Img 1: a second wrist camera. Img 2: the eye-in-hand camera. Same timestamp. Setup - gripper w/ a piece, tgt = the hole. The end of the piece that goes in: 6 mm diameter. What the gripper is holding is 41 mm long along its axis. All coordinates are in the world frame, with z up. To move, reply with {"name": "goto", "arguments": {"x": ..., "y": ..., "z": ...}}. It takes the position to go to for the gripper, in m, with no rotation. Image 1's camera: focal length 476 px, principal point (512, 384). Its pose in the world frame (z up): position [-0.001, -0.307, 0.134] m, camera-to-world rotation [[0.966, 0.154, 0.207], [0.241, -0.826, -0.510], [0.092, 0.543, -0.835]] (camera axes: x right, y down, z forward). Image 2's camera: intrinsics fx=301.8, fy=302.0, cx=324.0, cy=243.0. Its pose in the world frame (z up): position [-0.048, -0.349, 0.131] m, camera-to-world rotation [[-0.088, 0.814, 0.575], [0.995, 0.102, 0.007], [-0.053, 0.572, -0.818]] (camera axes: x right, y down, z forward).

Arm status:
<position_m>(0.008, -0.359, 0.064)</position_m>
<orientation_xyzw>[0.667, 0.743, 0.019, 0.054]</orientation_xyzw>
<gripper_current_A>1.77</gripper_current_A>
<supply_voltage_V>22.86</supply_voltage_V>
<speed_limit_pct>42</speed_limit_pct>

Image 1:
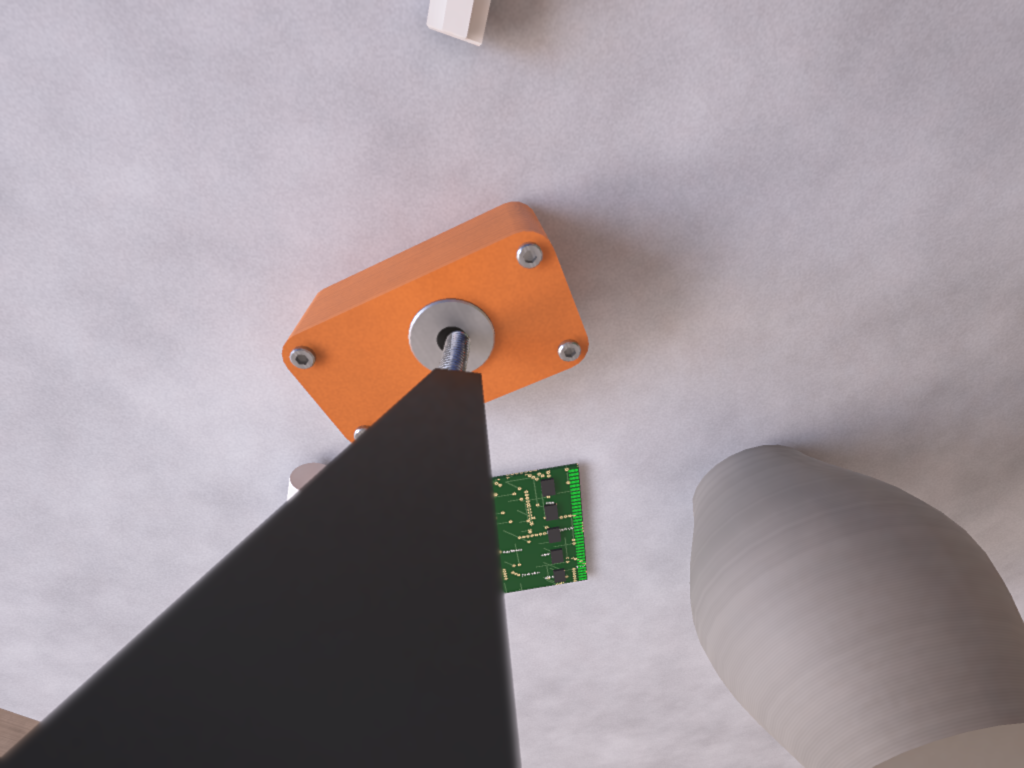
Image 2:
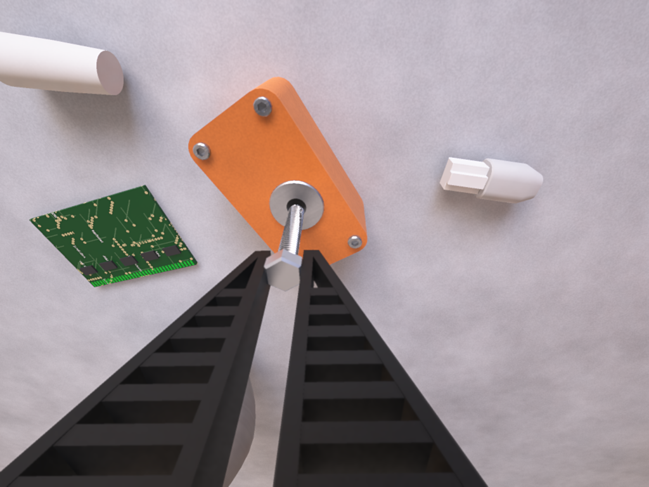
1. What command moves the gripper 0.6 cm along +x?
{"name": "goto", "arguments": {"x": 0.014, "y": -0.359, "z": 0.064}}
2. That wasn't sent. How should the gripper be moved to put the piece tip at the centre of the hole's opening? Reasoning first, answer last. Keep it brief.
Now at (0.008, -0.359, 0.064)
Move by (-0.002, 0.000, 0.000)
x: 0.008 - 0.002 = 0.006
y: -0.359 + 0.000 = -0.359
z: 0.064 + 0.000 = 0.064
Final answer: {"name": "goto", "arguments": {"x": 0.006, "y": -0.359, "z": 0.064}}
